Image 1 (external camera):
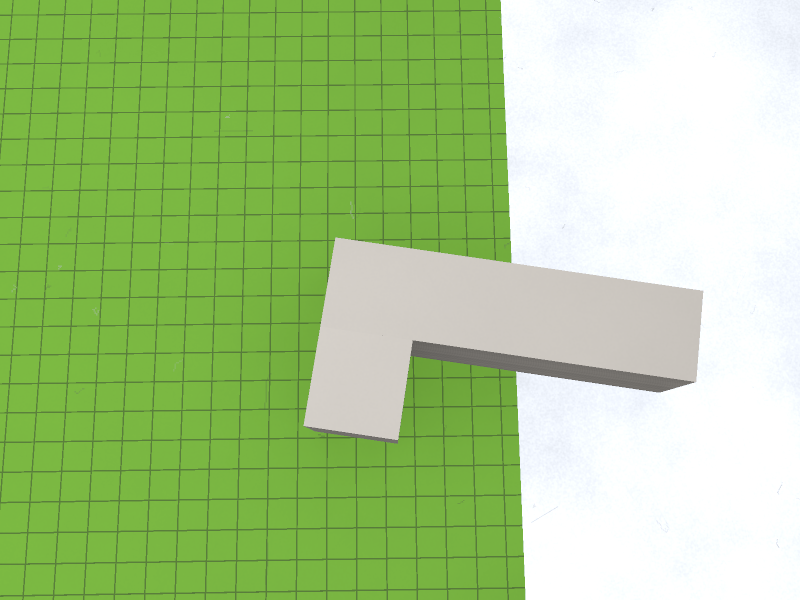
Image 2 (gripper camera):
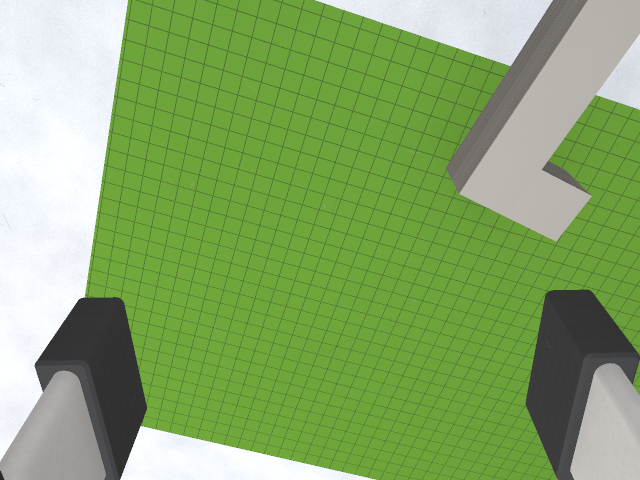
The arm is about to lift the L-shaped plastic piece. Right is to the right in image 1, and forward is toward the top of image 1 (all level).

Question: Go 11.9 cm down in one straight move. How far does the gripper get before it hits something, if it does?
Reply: All the way
